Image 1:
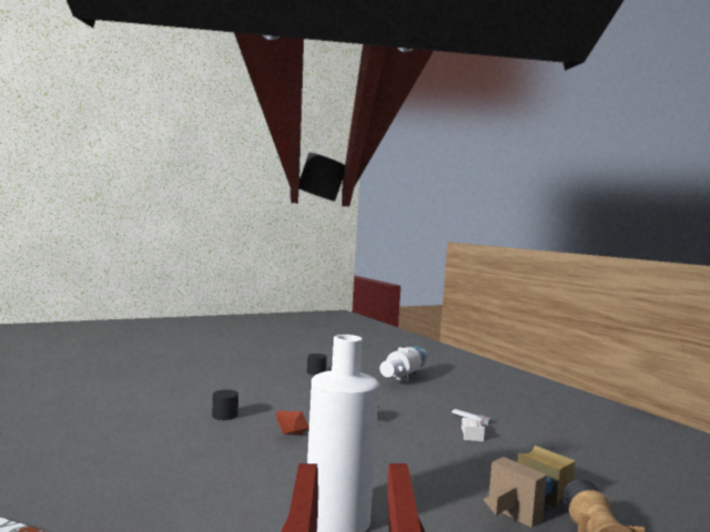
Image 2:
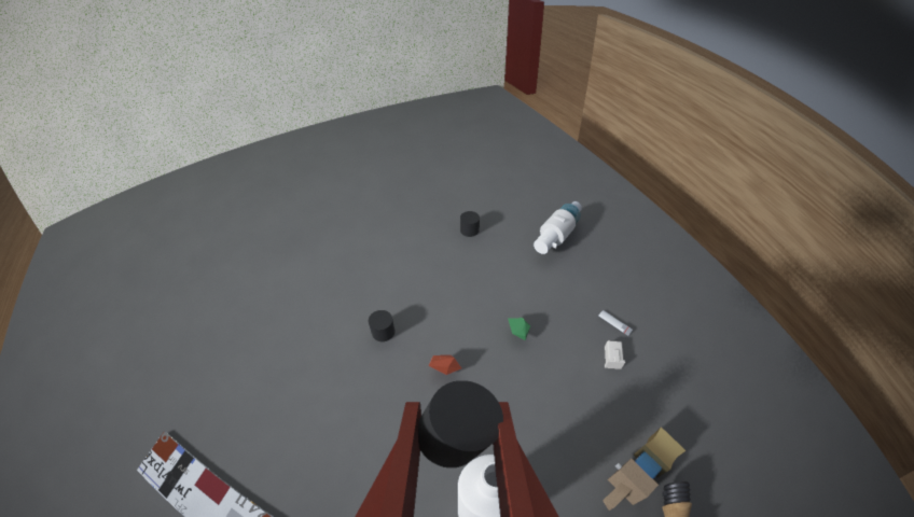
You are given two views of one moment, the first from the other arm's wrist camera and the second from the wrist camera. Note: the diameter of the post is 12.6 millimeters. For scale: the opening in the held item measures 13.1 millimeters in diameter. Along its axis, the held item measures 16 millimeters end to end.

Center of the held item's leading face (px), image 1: [315, 194]
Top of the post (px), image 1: [348, 337]
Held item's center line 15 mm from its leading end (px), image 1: [327, 161]
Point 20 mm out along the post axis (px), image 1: [350, 293]
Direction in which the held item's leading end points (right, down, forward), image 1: [-0.33, 0.94, 0.07]
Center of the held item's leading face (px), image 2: [448, 436]
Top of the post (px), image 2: [496, 475]
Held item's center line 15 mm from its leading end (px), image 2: [466, 415]
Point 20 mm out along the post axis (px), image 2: [501, 461]
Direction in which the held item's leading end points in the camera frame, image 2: [-0.28, 0.66, 0.70]
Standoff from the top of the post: 62.5 mm
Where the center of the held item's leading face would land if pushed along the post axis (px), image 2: [451, 487]
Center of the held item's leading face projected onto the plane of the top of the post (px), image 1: [308, 338]
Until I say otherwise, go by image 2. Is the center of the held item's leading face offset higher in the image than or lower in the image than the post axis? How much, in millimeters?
Lower, 4.9 mm
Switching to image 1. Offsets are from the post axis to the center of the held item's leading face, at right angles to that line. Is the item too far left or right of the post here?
left
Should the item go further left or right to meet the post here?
right
